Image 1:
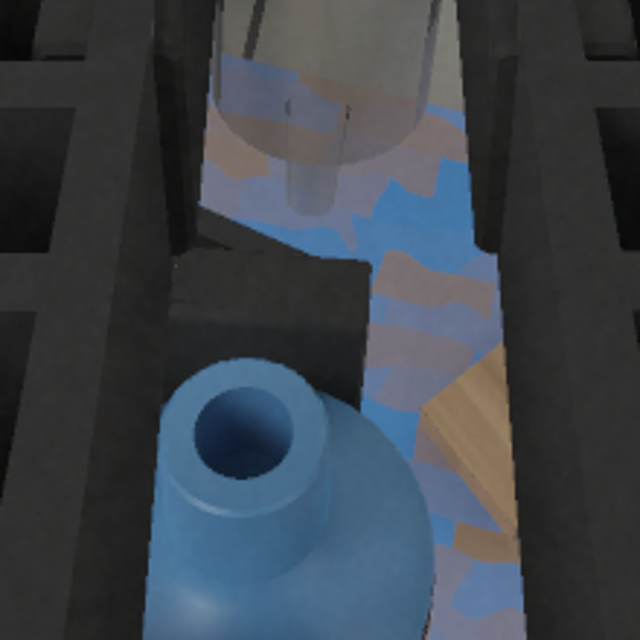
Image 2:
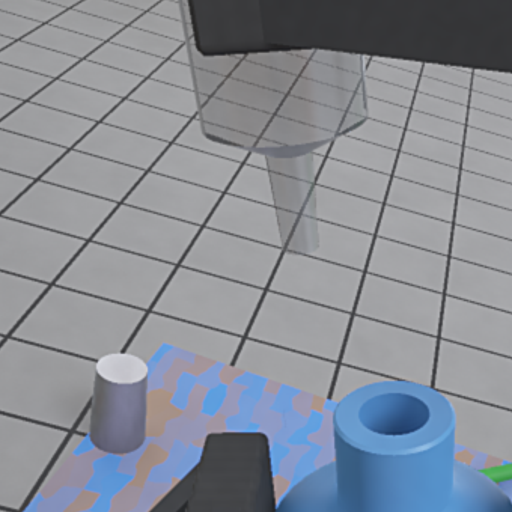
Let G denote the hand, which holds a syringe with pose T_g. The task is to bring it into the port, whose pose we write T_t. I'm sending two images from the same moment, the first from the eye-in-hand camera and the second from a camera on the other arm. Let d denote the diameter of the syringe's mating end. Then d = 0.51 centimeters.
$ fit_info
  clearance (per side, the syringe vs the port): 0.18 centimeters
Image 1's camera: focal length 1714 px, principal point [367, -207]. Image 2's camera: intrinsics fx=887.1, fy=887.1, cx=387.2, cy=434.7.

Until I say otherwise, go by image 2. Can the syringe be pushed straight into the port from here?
Not yet. Tilt the syringe's back end 3° right and 3° towards the camera, pivoting on its leading end. Shift the syringe 9.9 mm right and 5.6 mm towards the camera. Then push it straight in.
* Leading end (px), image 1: [310, 197]
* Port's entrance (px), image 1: [243, 432]
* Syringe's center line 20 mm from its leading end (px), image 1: [325, 25]
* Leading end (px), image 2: [300, 247]
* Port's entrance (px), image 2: [394, 413]
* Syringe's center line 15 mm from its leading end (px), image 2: [283, 109]
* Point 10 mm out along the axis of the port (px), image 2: [393, 342]
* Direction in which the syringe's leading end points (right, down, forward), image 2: [0.06, 0.82, 0.57]
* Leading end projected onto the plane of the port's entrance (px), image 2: [312, 390]
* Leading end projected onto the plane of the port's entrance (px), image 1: [311, 331]
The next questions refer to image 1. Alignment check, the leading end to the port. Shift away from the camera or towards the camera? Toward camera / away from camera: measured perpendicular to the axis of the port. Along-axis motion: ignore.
Towards
